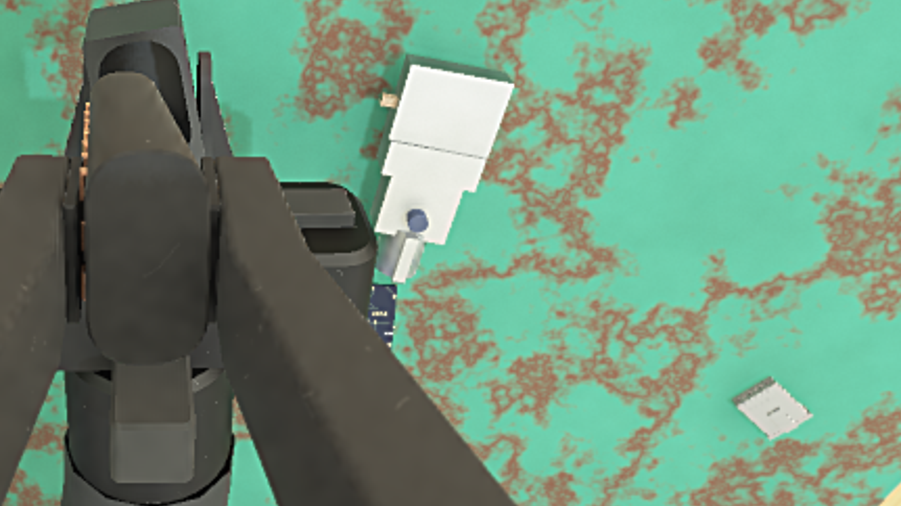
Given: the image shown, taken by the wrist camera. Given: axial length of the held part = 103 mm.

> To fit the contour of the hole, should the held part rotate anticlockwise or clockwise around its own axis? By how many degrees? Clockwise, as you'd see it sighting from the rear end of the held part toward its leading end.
11° anticlockwise
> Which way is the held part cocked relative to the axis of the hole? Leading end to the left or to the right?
left
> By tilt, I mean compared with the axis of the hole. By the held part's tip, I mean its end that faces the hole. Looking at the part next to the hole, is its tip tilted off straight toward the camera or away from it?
Its tip is tilted off away from the camera.
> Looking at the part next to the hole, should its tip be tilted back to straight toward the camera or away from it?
Its tip should be tilted back toward the camera.
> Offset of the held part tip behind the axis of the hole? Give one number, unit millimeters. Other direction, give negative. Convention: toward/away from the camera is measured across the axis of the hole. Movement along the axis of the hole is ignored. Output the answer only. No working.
3.0
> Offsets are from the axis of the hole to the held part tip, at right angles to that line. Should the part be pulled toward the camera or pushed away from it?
pulled
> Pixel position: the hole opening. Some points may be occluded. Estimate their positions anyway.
(145, 105)
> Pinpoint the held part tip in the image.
(124, 134)
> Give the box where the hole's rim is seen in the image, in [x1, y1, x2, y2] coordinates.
[99, 40, 190, 166]
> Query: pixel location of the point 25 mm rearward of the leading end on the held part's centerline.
(128, 153)
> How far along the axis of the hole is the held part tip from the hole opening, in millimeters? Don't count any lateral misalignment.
13.7 mm
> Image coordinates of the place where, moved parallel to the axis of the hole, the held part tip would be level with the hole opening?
(125, 114)
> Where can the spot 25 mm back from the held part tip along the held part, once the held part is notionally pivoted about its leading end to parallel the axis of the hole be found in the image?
(122, 177)
